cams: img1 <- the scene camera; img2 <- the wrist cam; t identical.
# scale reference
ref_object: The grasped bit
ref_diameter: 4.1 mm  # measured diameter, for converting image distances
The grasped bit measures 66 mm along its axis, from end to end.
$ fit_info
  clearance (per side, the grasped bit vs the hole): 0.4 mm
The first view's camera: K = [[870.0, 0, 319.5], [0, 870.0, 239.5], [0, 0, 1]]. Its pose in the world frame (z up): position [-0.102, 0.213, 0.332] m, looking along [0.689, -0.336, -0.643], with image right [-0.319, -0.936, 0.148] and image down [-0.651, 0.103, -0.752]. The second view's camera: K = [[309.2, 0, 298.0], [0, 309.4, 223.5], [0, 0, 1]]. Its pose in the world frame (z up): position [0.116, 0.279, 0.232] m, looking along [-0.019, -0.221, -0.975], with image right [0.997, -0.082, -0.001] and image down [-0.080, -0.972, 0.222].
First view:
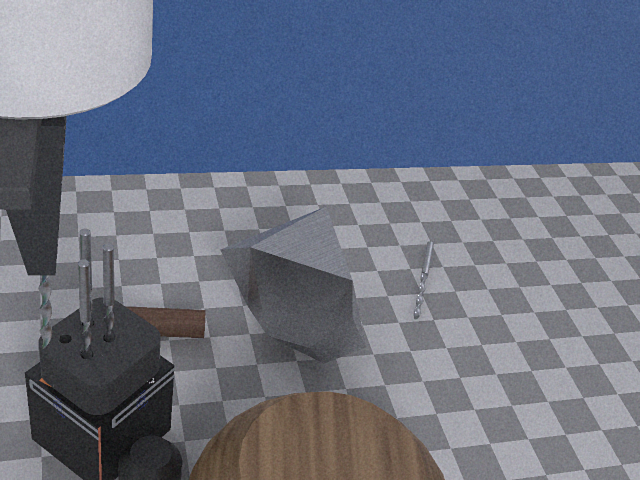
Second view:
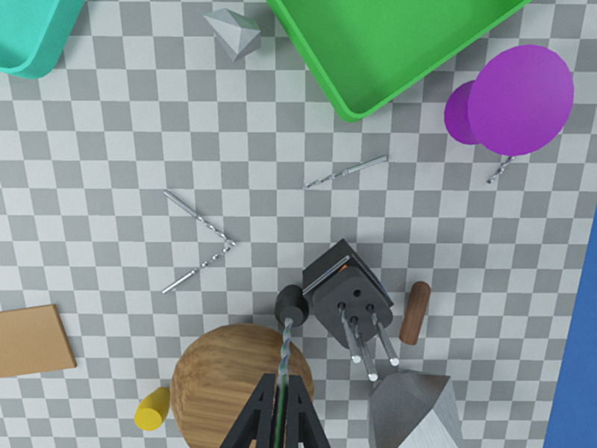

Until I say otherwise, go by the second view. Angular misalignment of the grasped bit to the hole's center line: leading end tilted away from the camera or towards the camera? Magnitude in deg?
towards, 2°
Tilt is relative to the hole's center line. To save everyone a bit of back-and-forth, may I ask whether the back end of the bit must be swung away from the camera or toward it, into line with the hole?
Toward
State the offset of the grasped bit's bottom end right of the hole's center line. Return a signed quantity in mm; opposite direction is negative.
-37
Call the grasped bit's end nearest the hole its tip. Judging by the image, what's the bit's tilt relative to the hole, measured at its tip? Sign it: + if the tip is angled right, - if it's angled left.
2°
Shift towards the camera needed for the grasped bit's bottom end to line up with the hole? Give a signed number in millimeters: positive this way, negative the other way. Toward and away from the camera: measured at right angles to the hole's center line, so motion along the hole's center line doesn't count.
-13
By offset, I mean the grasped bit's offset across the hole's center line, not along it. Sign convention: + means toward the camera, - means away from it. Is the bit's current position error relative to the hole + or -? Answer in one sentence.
The error is +.
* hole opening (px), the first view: x=65, y=338
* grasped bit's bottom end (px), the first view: x=46, y=344
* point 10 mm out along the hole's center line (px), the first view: x=64, y=321
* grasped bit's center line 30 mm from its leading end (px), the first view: x=44, y=282
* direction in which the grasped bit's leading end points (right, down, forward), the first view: [-0.19, 0.73, 0.65]
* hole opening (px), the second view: x=357, y=293
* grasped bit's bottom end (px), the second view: x=289, y=320
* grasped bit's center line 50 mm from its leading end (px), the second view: x=279, y=412
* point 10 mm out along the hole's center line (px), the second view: x=360, y=301
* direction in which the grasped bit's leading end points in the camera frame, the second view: [0.03, -0.26, 0.96]
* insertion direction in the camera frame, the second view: [0.00, -0.22, 0.97]
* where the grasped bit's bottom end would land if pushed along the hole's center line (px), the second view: x=291, y=284
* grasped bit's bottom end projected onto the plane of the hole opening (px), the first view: x=51, y=418
